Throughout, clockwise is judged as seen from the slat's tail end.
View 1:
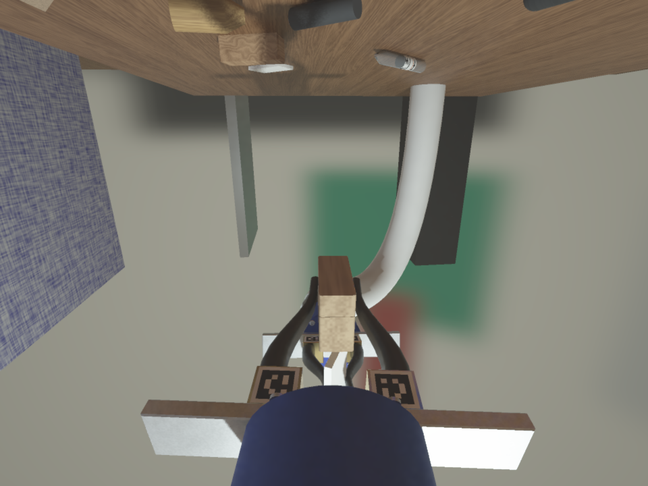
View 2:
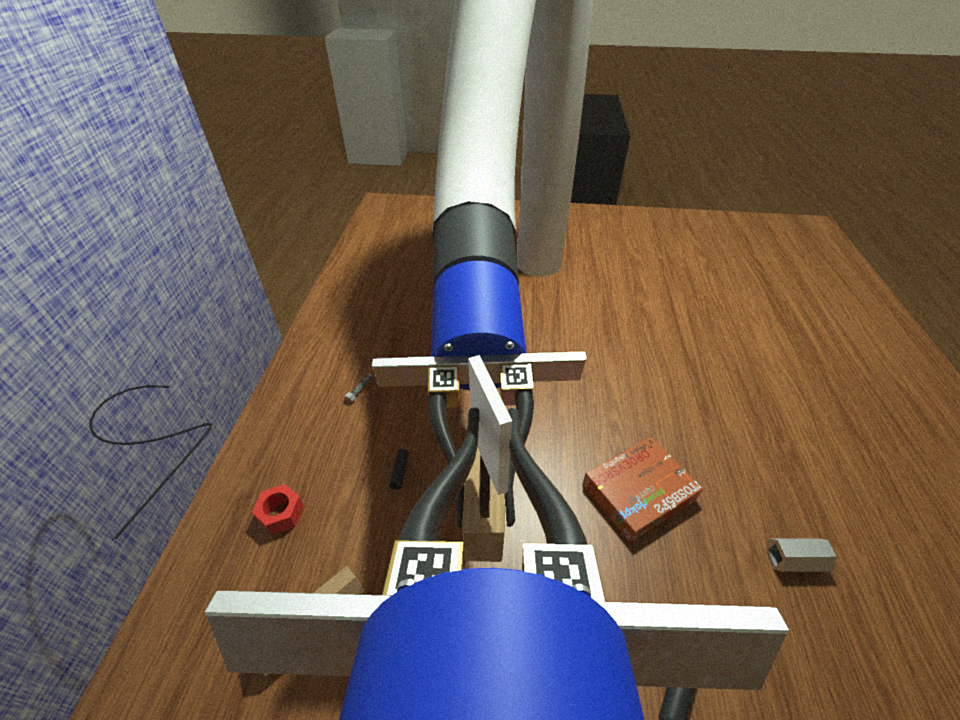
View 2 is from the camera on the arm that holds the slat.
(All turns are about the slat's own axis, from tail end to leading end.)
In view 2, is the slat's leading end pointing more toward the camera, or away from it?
Away
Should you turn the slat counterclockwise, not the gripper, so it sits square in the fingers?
No
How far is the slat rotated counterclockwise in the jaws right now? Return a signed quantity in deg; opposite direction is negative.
22.0
